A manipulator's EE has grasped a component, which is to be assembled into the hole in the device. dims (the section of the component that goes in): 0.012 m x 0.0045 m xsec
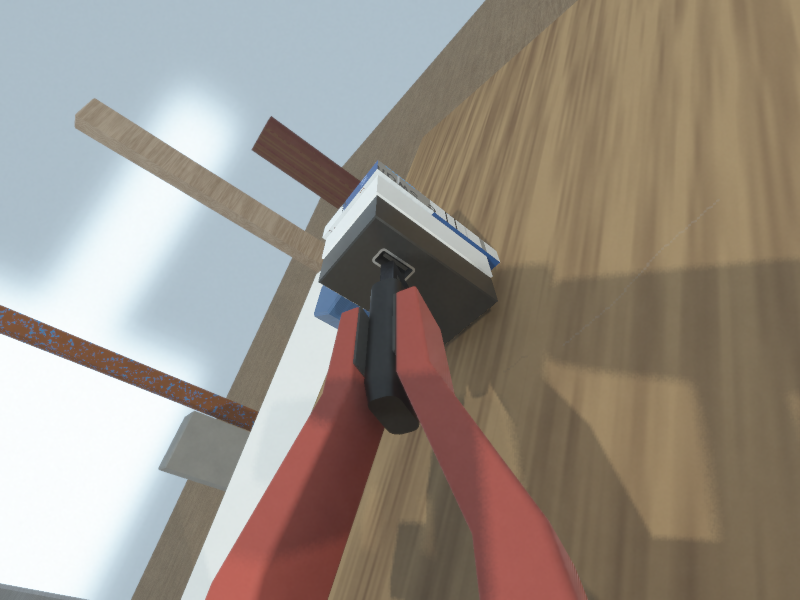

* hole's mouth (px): (393, 265)
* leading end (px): (395, 276)
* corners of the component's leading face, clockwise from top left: (380, 264), (393, 259), (409, 287), (397, 292)
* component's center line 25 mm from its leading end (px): (394, 330)
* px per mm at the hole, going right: 3.0
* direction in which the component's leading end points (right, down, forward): [0.00, -0.64, 0.77]
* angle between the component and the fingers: 0°
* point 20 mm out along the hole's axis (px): (393, 303)
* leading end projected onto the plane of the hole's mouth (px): (395, 263)
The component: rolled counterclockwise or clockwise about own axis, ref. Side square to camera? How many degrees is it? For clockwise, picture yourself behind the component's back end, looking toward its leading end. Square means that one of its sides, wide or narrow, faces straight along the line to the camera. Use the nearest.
26° counterclockwise
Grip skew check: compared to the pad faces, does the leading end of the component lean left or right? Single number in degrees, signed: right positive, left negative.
0
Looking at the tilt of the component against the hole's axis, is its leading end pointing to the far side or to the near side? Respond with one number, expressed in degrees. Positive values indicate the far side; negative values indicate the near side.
-1
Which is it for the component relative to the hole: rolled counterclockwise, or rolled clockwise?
clockwise
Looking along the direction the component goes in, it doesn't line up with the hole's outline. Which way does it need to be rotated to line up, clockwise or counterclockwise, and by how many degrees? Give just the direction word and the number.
counterclockwise 26
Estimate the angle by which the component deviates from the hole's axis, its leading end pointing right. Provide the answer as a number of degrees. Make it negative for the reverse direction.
0
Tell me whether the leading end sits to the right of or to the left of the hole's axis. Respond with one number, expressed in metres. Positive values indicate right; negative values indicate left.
0.000
